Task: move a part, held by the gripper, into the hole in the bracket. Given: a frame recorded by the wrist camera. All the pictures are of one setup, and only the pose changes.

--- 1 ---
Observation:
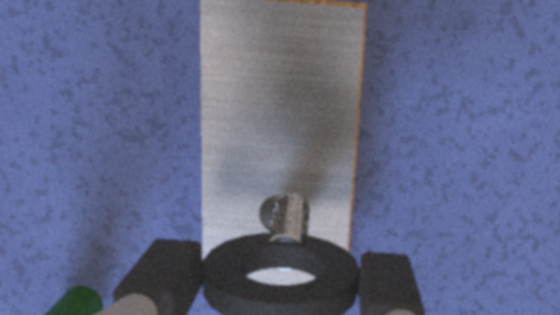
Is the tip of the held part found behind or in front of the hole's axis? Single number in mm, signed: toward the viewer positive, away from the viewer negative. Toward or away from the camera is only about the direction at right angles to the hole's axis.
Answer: 3
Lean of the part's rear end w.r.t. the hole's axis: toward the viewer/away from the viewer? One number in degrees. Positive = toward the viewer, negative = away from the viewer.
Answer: -7
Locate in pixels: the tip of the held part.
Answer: (292, 210)
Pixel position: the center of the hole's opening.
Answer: (278, 214)
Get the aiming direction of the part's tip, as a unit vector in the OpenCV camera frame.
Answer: [-0.02, -0.49, 0.87]

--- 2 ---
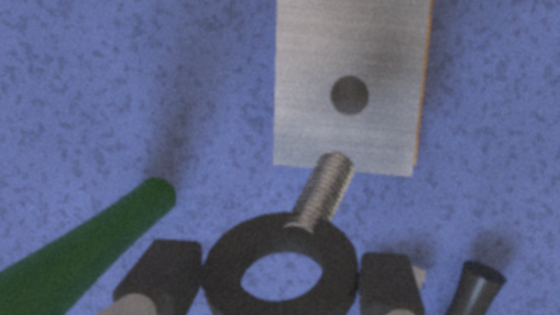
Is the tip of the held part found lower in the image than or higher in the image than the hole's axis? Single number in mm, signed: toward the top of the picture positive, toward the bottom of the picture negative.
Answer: -14
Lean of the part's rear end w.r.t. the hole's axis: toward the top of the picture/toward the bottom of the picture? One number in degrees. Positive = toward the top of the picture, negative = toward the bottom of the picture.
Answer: -28
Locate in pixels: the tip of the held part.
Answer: (337, 164)
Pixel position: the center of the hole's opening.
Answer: (349, 96)
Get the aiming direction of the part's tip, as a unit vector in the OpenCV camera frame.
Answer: [0.31, -0.75, 0.58]

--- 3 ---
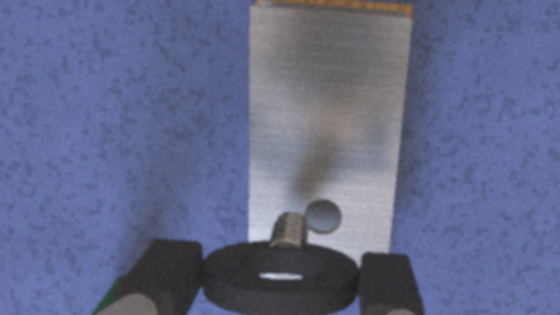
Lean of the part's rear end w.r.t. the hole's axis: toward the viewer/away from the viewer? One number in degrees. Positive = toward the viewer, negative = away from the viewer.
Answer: 5
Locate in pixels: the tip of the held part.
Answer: (291, 227)
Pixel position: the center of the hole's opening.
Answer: (322, 217)
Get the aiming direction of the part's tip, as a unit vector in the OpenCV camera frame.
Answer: [-0.03, -0.37, 0.93]

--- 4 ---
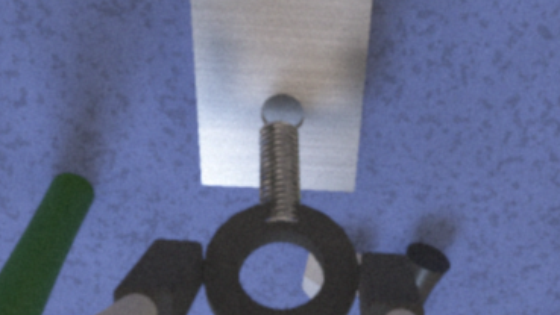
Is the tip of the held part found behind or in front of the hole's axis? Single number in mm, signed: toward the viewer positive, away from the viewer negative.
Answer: -2
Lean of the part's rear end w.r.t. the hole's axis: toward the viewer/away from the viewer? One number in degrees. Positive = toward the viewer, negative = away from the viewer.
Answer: -27
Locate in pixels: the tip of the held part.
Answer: (278, 131)
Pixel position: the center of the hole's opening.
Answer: (282, 114)
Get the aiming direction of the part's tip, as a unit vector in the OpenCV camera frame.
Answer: [-0.06, -0.92, 0.38]

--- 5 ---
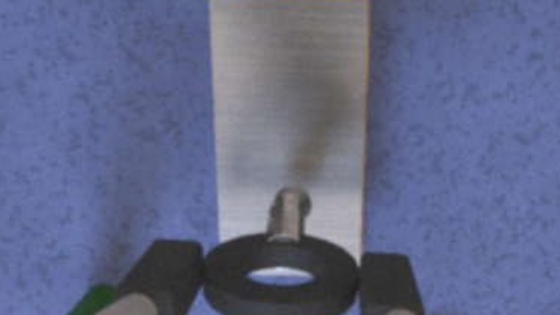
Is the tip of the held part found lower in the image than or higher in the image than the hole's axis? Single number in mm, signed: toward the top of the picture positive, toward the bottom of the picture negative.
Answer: 1
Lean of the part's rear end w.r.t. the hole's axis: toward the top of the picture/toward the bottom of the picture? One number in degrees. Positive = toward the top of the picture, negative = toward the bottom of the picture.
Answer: -8
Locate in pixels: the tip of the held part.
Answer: (287, 209)
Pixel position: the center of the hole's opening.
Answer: (292, 205)
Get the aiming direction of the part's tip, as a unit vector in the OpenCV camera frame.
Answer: [-0.05, -0.49, 0.87]

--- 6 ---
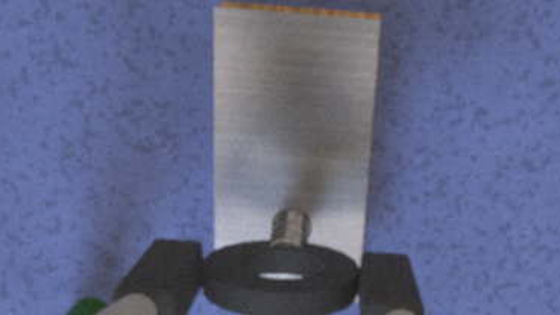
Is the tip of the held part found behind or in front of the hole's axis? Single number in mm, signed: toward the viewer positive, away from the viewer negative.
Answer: 0
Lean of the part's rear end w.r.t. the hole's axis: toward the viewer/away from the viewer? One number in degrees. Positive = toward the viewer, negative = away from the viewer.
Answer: 0
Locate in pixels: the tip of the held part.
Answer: (291, 227)
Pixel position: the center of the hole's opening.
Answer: (291, 227)
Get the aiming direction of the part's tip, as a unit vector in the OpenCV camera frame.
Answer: [-0.03, -0.37, 0.93]

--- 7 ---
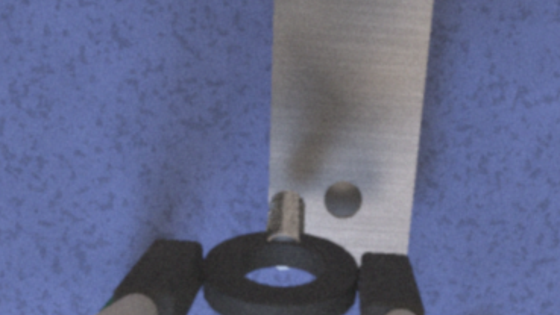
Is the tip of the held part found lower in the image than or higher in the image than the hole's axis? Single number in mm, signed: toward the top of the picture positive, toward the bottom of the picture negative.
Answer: 1
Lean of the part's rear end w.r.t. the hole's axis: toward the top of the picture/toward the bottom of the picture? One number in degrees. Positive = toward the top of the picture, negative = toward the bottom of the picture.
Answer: -9
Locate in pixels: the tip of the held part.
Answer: (287, 206)
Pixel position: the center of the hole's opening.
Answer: (343, 200)
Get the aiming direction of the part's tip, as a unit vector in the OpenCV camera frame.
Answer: [-0.05, -0.52, 0.85]

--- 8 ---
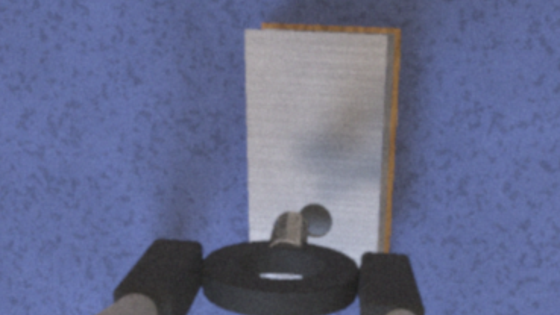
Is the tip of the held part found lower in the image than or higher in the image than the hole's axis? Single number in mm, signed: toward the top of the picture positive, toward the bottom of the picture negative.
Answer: 5
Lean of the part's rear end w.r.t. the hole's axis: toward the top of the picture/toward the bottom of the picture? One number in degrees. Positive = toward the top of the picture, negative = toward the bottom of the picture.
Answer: 0
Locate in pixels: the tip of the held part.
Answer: (291, 227)
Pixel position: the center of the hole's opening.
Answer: (314, 220)
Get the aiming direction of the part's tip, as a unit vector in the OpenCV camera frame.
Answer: [-0.03, -0.37, 0.93]
